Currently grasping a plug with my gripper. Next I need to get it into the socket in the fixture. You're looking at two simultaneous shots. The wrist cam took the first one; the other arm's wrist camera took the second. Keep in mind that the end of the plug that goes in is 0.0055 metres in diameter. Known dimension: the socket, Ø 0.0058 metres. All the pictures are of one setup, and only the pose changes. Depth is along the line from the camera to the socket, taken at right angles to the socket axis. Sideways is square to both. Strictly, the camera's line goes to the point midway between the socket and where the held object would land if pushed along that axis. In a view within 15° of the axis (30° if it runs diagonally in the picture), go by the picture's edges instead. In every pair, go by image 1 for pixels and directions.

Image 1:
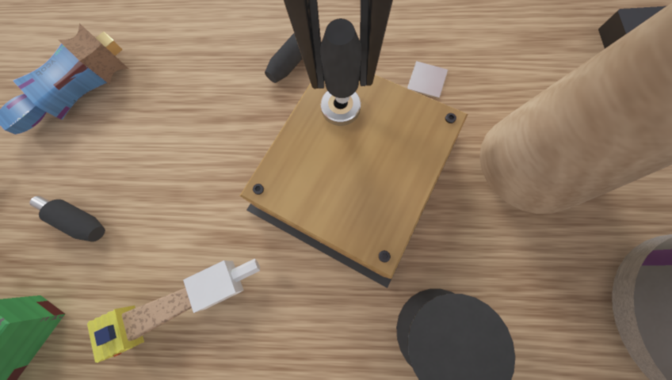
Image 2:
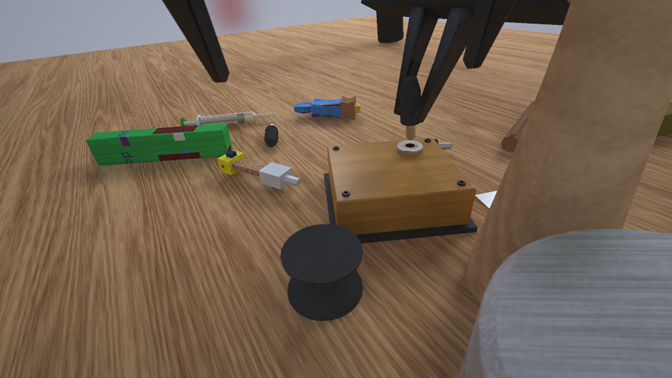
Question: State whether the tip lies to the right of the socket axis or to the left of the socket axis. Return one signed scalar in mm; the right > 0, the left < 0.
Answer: +1
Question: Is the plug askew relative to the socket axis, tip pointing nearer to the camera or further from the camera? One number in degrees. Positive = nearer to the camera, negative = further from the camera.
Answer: -6.6
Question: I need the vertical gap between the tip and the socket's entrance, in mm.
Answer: 5

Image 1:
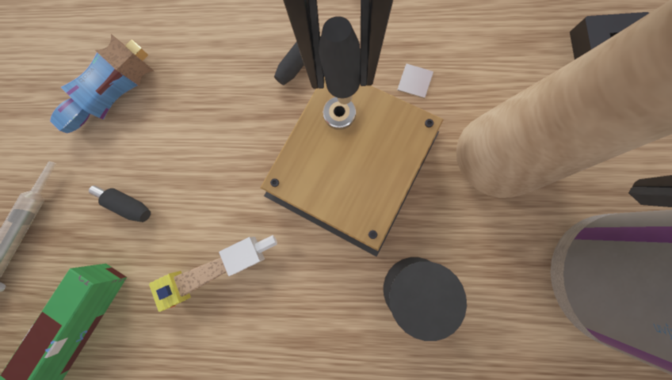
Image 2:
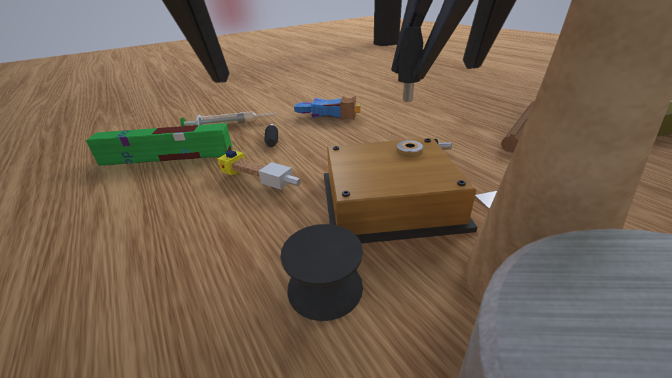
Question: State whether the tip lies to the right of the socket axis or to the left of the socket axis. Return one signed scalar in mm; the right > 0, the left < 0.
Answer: +3
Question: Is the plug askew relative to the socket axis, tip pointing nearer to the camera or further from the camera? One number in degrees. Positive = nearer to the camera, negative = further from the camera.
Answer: +2.3
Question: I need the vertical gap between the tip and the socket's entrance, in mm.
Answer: 30

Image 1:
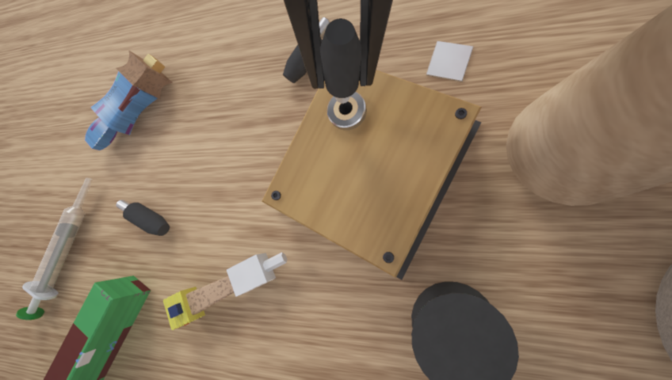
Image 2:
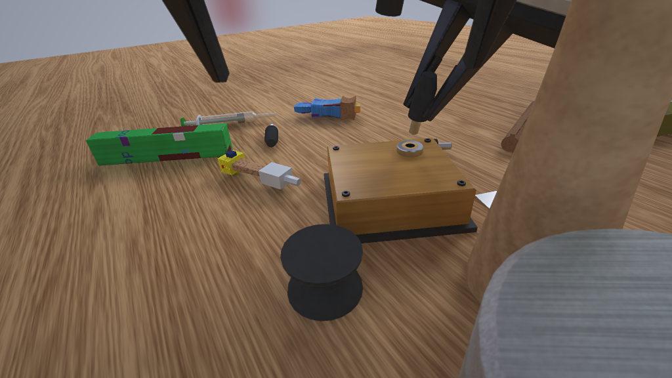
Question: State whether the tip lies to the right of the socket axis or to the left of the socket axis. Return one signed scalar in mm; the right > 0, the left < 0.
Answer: +1
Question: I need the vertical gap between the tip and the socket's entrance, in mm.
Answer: 8

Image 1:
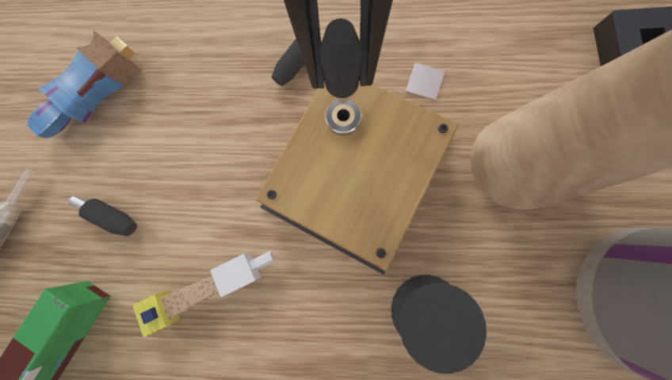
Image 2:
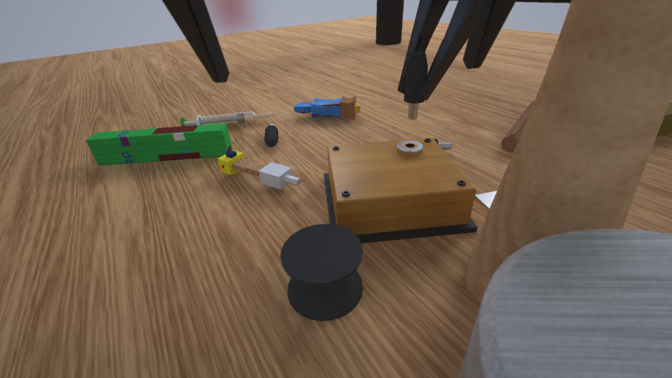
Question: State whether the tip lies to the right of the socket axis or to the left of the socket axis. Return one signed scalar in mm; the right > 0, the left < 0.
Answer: 0
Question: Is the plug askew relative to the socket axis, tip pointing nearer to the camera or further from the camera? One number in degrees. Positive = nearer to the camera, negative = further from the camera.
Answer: 0.0
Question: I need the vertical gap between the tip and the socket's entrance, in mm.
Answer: 17

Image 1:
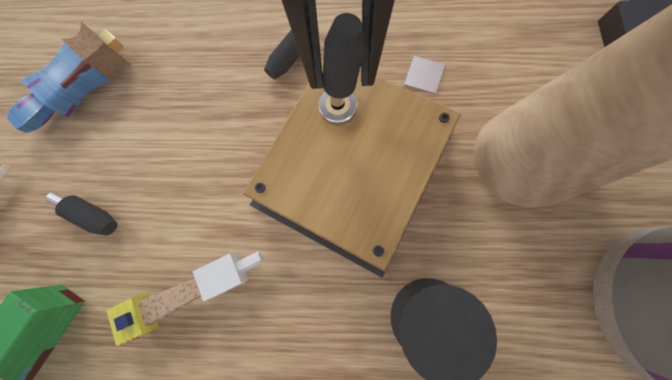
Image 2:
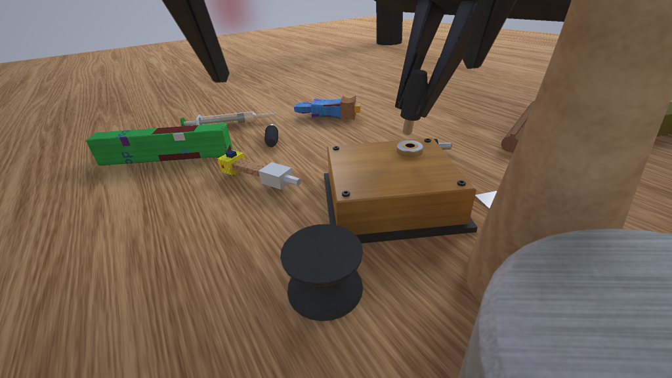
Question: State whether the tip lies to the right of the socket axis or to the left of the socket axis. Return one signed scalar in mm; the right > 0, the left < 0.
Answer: 0
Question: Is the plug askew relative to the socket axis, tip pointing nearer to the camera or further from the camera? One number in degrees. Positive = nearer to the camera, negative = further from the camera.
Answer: +2.3
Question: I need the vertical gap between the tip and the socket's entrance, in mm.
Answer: 9
